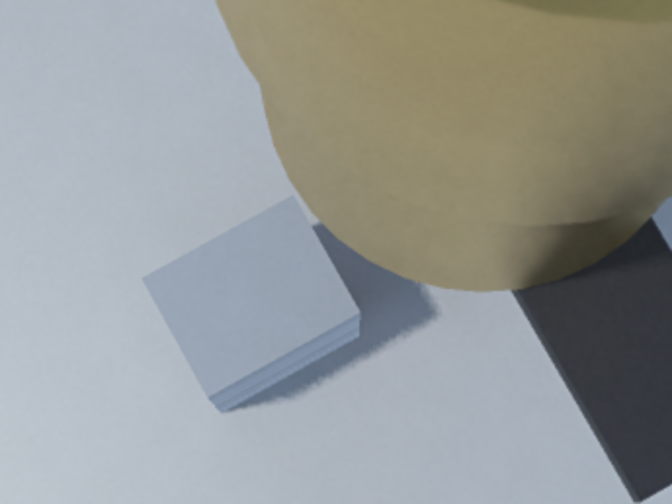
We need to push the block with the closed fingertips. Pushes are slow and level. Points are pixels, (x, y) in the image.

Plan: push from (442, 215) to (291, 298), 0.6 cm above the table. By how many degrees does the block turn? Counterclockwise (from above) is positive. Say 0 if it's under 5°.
0
